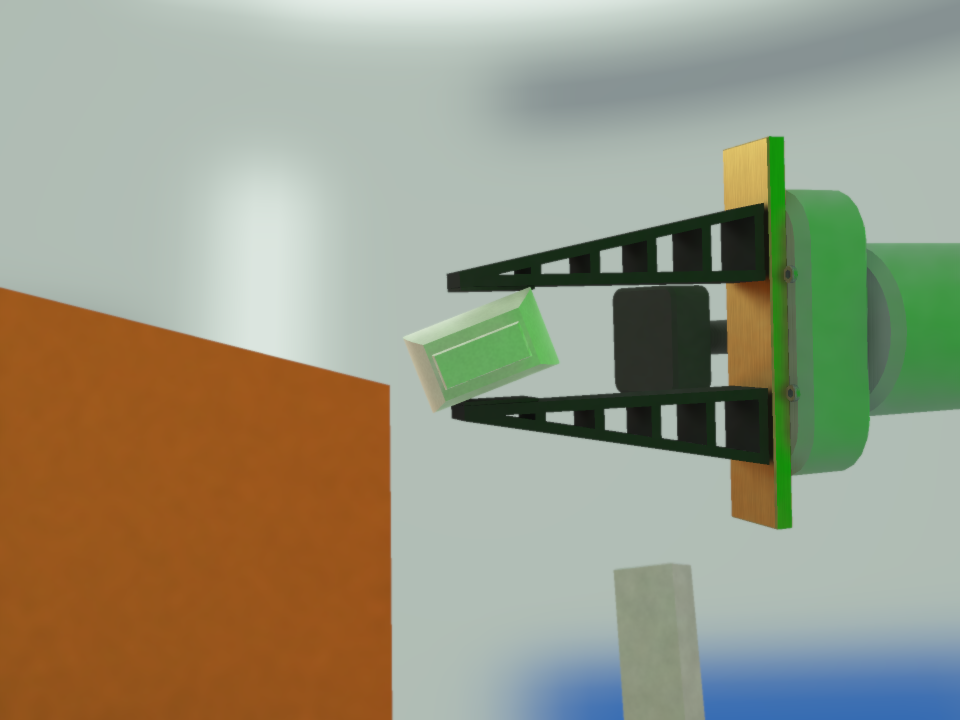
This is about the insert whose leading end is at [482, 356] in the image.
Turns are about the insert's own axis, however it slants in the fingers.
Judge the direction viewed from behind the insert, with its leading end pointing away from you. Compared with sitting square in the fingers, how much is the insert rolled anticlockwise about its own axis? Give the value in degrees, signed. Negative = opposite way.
-19.6

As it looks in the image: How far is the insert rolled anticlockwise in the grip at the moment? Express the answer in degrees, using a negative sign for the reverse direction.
19.6

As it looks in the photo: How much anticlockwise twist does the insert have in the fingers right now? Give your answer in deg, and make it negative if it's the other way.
19.6
